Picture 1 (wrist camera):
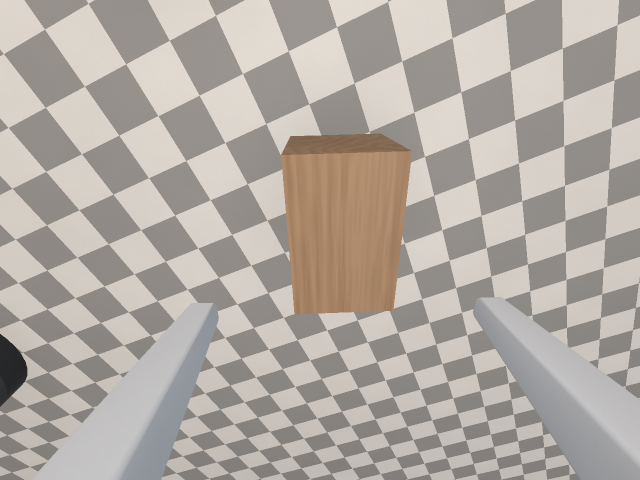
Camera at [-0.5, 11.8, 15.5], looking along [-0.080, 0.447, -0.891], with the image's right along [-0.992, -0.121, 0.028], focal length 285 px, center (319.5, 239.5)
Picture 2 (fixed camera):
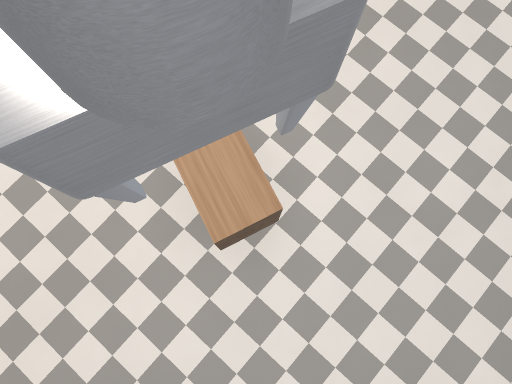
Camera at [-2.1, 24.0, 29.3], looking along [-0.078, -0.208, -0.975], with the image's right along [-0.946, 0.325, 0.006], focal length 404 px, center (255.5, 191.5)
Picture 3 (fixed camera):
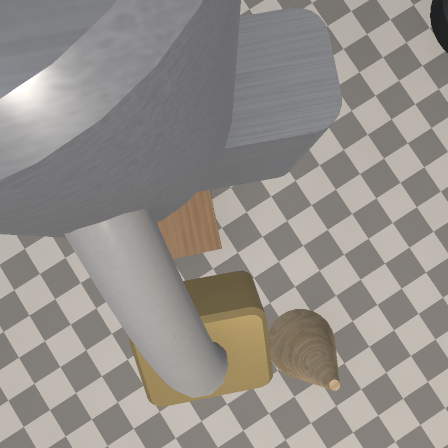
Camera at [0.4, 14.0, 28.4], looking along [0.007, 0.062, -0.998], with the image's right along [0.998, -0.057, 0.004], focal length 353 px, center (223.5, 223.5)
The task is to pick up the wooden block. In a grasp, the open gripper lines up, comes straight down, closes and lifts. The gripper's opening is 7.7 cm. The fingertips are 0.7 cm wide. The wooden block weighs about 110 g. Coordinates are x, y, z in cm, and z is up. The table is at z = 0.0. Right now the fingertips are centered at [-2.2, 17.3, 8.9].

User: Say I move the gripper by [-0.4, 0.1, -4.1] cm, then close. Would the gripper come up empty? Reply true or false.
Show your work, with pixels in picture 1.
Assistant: Open fingertips: [254, 247] and [433, 245]
Their height above the table: 4.8 cm
Way in: clear.
The fingers overlap it by 0.4 cm from their tips.
Width at the pads: 4.6 cm
Once gripped, the pads press on it head-on.
Weight: about 110 g
Center of mass: [339, 219], 0.4 cm horizontally from the middle of where it's gripped
The pads can hold that.
Answer: false
